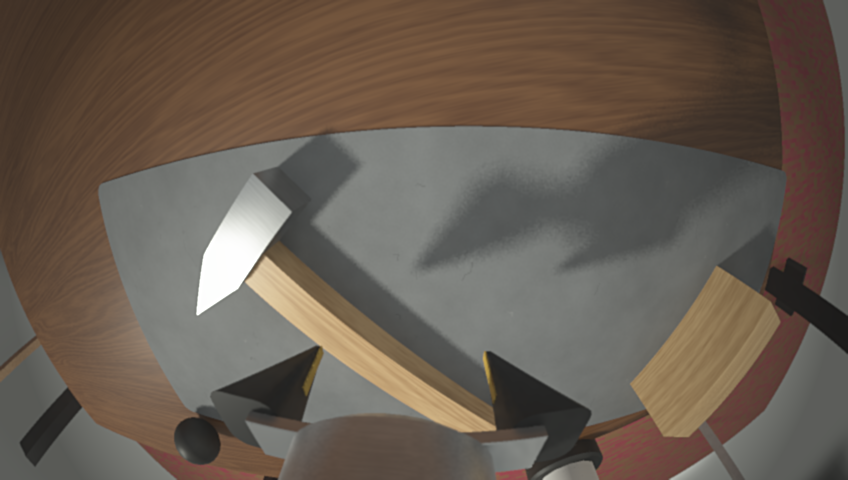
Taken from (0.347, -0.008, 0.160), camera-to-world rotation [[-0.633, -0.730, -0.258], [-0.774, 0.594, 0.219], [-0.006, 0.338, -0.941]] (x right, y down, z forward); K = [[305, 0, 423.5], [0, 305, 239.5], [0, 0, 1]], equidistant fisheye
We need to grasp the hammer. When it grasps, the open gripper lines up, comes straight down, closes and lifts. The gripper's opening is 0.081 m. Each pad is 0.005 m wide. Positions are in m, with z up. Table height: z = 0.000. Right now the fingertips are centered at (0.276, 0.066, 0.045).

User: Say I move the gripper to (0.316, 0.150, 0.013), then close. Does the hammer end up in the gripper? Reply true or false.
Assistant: false

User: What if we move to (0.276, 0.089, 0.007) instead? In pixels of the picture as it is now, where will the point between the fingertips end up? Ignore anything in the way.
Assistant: (378, 332)

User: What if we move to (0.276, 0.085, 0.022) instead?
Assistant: (379, 344)
